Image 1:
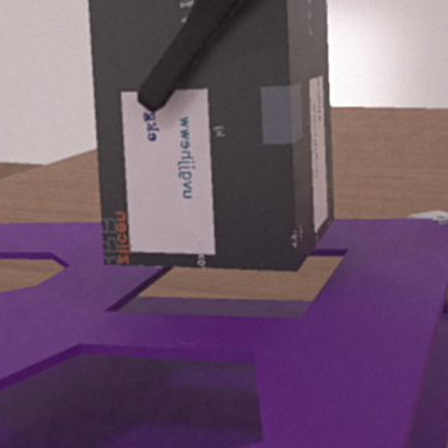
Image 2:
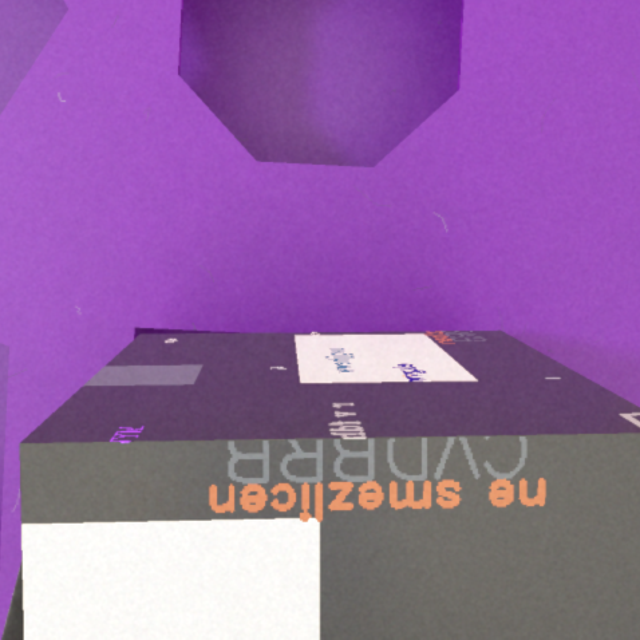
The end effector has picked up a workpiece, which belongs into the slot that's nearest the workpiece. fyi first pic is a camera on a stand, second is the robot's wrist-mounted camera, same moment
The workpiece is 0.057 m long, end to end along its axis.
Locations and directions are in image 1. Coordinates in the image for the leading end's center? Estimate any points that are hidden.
(228, 240)
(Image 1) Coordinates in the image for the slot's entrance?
(235, 277)
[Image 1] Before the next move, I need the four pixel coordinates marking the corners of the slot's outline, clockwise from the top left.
(103, 311), (188, 248), (349, 248), (300, 318)
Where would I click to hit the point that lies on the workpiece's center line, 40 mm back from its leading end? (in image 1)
(220, 64)
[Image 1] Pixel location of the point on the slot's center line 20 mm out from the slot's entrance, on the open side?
(227, 190)
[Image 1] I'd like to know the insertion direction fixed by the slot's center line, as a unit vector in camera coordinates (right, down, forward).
[0.10, 0.99, 0.11]
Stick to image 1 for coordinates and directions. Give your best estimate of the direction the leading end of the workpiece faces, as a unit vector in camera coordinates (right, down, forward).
[0.06, 0.99, 0.10]
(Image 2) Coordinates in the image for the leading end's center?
(322, 473)
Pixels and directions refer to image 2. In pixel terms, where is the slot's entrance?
(300, 471)
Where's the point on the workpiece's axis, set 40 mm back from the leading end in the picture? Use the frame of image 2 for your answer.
(342, 596)
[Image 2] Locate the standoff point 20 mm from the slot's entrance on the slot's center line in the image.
(299, 511)
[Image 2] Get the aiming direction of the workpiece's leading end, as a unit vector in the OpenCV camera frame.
[-0.05, -0.05, 1.00]
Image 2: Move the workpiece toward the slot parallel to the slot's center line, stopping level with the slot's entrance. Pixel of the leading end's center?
(321, 459)
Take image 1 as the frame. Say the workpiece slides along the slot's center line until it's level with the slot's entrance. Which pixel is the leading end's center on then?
(231, 273)
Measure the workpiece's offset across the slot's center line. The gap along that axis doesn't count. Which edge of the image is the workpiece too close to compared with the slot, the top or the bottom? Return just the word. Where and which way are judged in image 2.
top
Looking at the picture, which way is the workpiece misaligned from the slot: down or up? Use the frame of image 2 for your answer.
Up
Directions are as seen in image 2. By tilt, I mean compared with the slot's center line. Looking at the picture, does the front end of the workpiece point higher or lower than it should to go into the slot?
higher
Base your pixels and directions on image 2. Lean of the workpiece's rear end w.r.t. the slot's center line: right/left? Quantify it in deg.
Right, 2°
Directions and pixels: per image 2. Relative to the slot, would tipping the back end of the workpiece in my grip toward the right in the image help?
No
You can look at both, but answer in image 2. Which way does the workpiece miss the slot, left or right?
right
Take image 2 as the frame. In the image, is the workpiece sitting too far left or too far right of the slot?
Right
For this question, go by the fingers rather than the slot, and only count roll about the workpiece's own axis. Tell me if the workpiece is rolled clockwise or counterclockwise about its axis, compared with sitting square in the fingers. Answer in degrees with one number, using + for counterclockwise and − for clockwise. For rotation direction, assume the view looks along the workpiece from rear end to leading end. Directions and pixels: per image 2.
0
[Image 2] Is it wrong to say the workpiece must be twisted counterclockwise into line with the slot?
Yes
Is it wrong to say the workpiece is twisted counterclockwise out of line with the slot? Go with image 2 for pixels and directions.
No
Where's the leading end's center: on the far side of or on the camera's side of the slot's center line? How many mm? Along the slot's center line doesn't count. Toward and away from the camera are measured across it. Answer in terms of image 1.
Far side, 3.6 mm
